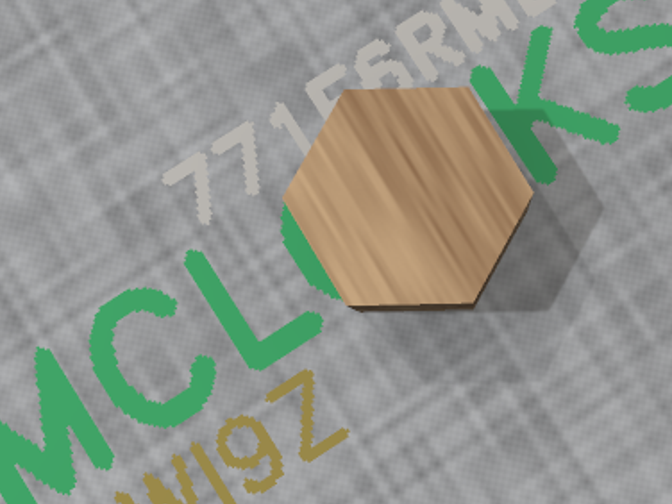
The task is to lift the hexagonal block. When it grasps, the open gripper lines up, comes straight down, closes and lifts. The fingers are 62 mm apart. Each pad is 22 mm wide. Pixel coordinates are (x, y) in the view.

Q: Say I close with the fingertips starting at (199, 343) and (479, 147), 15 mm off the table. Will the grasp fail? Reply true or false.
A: true
